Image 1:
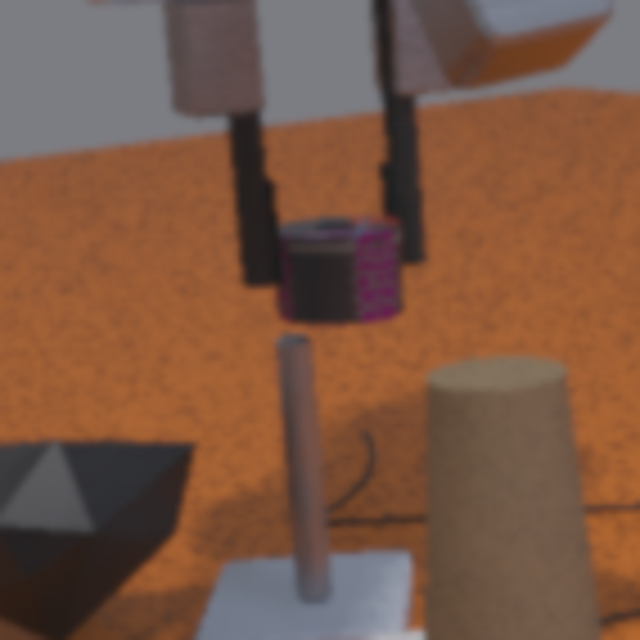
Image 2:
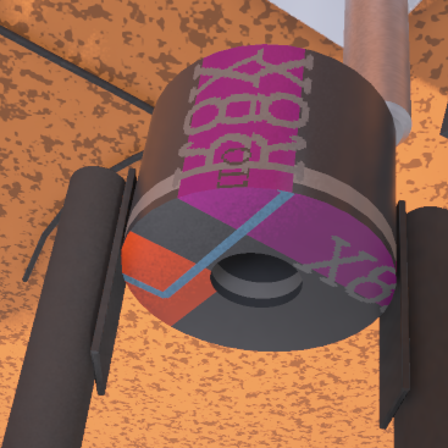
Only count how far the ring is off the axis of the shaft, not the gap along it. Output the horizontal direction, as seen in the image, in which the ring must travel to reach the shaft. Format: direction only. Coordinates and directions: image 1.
left

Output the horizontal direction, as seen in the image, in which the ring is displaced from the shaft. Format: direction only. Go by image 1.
right

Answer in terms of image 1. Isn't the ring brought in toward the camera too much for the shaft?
No
